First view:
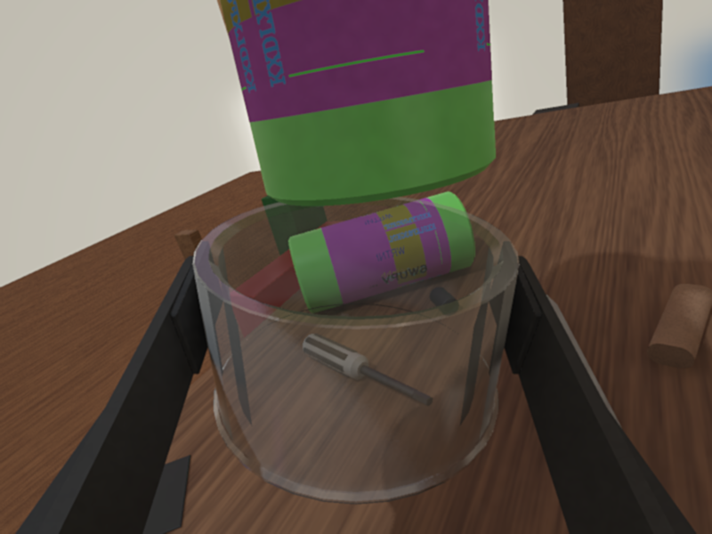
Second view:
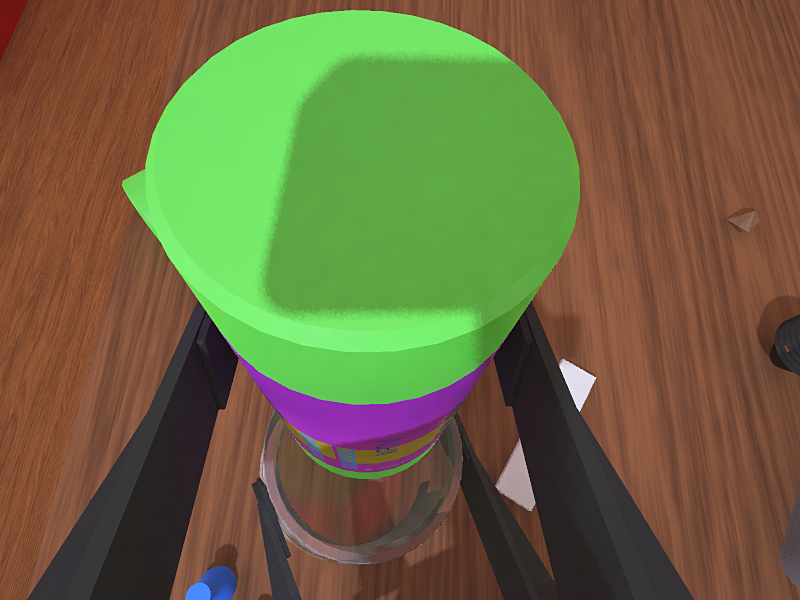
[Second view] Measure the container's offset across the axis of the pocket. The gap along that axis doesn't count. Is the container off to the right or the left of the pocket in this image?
The left

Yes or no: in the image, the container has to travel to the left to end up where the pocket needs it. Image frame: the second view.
No

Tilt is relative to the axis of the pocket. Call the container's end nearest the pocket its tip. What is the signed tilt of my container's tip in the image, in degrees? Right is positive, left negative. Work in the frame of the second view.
11°

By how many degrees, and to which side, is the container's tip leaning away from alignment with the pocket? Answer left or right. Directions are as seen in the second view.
11 degrees, right

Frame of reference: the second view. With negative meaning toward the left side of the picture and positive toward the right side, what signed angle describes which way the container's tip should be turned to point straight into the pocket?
-11°

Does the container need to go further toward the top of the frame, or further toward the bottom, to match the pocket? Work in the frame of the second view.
Further toward the bottom

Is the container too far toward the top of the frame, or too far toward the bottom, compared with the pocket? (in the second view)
Too far toward the top
